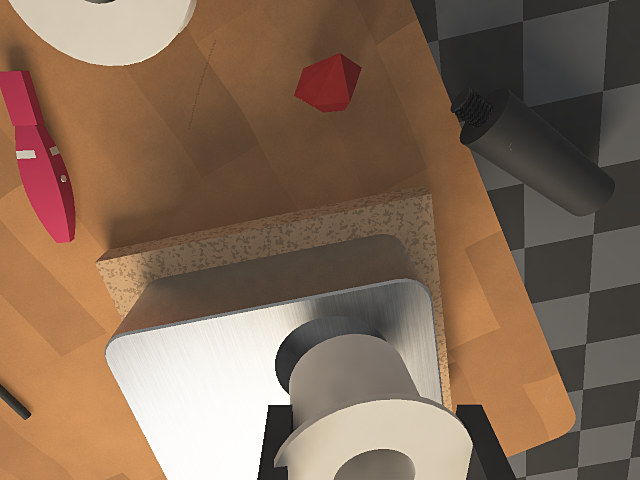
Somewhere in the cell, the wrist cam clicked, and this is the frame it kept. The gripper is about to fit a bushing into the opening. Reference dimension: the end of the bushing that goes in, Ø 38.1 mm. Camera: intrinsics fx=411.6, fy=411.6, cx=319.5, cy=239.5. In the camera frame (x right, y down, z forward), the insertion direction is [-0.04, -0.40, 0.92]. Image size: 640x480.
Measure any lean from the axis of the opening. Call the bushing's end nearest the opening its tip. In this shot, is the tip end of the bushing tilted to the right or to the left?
It's tilted to the left.
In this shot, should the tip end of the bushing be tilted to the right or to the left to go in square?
It should be tilted to the right.
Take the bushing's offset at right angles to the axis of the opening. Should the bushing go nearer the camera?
No
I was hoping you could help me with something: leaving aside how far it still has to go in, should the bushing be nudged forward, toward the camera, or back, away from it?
back
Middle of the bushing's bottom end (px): (348, 383)
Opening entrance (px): (333, 365)
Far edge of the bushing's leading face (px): (353, 425)
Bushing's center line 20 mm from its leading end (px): (362, 434)
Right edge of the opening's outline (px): (392, 358)
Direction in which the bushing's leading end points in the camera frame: [-0.13, -0.39, 0.91]
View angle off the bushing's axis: 44°
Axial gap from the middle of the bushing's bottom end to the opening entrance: 9.7 mm
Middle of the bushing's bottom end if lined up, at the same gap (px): (335, 386)
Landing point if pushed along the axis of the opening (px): (345, 362)
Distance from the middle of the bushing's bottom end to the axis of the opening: 4.1 mm
